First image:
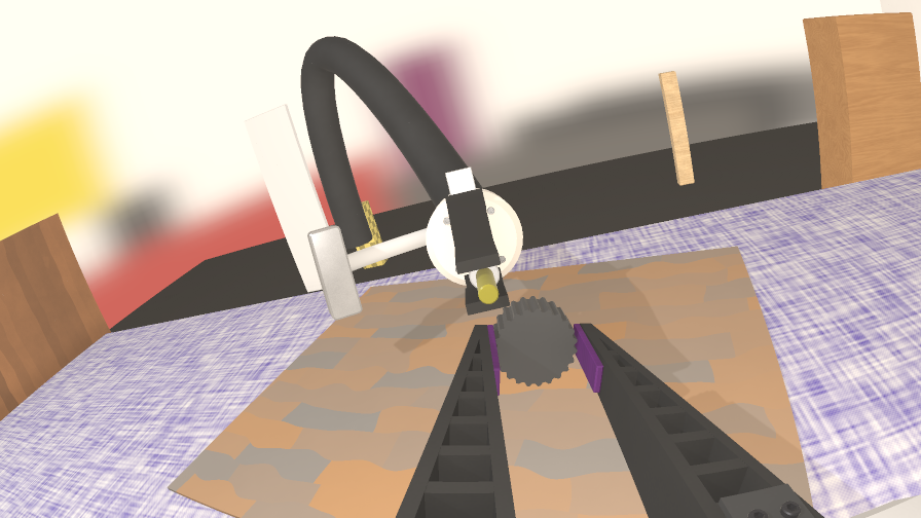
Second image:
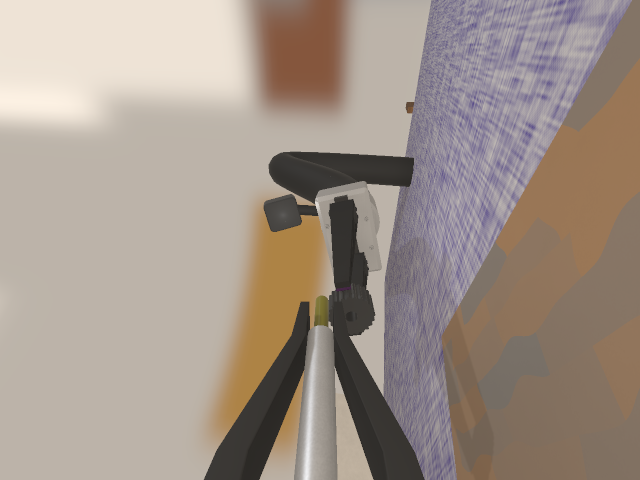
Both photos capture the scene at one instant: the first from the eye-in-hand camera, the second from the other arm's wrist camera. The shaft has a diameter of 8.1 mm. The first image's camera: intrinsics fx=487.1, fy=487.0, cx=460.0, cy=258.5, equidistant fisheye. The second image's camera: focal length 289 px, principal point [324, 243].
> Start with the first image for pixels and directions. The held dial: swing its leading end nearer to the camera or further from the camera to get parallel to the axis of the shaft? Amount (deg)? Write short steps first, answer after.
Leading end at [531, 333]
10 mm back along its center line: [534, 342]
If it were straight, that would be at [534, 342]
The difference has a component of 0.1 px further from the camera
At about 2.41 px/mm, that's 0.1 / 2.41 = 0.0 mm
Its rear end leans asin(0.0 / 10) = 0° that way
Answer: 0 degrees
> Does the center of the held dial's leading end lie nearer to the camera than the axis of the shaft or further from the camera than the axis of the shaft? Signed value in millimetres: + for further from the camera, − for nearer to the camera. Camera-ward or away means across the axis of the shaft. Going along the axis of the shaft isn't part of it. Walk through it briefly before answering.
The first image: leading end at [531, 333], shaft at [488, 294]
The second image: leading end at [351, 316], shaft at [322, 300]
Let g be the gap along the axis, d the offset away from the first image's camera, and s the offset to the right in the first image
s ≈ 11.3 mm
In the first image it looks 18.7 mm out along the axis: 0.27 g + 0.96 d - 0.11 s = 18.7
In the second image it looks -9.9 mm out along the axis: 0.56 g - 0.05 d - 0.83 s = -9.9
Solving: g = 0.9 mm, d = 20.5 mm
Answer: 20.5
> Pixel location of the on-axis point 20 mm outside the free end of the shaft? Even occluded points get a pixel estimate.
[491, 309]
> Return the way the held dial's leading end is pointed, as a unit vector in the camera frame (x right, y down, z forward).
[0.03, -0.21, 0.98]
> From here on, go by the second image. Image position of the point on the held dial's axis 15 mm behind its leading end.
[350, 302]
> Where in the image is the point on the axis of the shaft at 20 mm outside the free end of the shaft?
[322, 284]
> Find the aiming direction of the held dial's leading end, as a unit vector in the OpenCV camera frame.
[-0.02, 0.42, -0.91]
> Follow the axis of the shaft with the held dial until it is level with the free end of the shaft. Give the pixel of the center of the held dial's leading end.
[351, 317]
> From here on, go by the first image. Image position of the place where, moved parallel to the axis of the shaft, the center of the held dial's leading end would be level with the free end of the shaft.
[530, 332]
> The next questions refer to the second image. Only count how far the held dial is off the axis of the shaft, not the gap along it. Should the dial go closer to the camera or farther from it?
Closer
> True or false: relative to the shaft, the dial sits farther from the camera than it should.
True
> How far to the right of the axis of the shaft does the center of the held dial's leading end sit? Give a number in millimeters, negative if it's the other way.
18.7
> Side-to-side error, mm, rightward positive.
18.7 mm
